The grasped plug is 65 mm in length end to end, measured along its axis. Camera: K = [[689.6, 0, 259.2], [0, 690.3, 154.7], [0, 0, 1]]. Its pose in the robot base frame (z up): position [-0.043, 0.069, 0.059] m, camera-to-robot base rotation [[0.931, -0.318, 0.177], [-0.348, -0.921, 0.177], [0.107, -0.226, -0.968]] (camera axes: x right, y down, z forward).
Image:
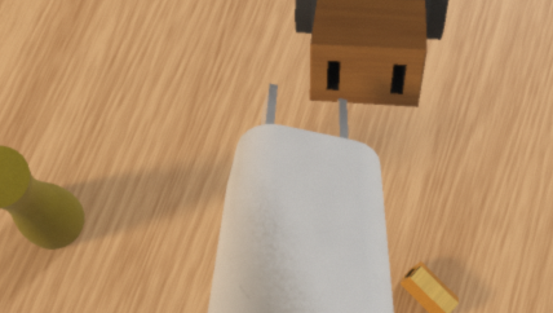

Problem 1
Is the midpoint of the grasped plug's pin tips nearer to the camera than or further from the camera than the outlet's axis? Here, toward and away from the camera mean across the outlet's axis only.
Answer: nearer
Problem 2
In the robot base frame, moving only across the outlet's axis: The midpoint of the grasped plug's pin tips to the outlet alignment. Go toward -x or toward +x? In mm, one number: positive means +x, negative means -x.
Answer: 9.2
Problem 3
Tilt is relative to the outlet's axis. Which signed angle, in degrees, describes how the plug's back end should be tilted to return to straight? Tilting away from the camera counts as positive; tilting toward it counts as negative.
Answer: +4°
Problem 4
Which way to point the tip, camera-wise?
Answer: Toward the camera.
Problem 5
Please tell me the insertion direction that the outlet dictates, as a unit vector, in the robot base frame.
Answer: [0.48, 0.72, -0.50]
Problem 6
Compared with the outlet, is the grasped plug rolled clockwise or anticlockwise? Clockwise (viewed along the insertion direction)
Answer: clockwise
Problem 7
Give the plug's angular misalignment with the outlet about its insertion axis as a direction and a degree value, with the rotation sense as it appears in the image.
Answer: clockwise 14 deg
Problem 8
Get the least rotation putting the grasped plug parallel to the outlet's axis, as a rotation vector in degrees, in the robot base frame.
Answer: [3, -4, -3]
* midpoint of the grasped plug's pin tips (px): x=304, y=104
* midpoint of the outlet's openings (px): x=365, y=77
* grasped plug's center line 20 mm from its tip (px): x=301, y=179
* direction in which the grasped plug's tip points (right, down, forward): [0.07, -0.66, 0.75]
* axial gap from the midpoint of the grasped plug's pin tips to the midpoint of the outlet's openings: 13.8 mm
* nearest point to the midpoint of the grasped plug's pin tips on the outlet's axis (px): x=362, y=124
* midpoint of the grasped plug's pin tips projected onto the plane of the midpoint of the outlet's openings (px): x=311, y=58
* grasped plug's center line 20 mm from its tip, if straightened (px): x=291, y=184
